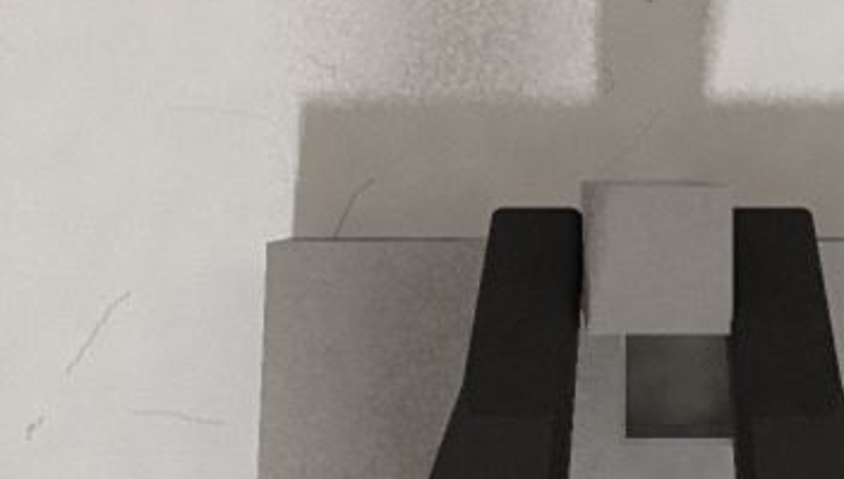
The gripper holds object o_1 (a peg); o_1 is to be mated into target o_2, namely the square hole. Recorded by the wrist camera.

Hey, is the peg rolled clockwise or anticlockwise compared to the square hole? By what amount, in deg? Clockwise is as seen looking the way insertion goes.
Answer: 0 deg
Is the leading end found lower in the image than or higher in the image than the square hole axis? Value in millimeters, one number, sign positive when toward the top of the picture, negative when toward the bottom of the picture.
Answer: +13.8
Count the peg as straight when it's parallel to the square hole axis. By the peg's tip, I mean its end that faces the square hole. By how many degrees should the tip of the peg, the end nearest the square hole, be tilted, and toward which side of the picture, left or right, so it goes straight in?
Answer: 4° to the right
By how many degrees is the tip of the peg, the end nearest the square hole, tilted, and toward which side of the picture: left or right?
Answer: 4° to the left
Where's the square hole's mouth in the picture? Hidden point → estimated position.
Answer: (684, 378)
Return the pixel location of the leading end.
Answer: (636, 238)
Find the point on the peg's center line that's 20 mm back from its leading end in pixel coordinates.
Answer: (649, 249)
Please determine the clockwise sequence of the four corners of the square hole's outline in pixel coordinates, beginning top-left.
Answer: (625, 318), (741, 318), (743, 439), (625, 439)
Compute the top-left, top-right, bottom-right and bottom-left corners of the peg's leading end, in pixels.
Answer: (579, 180), (692, 180), (693, 296), (578, 296)
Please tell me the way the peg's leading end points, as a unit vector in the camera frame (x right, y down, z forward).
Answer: [-0.07, 0.16, 0.98]
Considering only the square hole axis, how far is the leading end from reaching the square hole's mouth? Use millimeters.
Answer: Unclear when looking along the axis: probably 0 to 11 mm. A side view would settle it.
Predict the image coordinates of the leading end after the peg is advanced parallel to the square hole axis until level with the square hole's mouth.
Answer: (636, 237)
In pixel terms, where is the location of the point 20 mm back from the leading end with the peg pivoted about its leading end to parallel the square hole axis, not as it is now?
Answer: (634, 248)
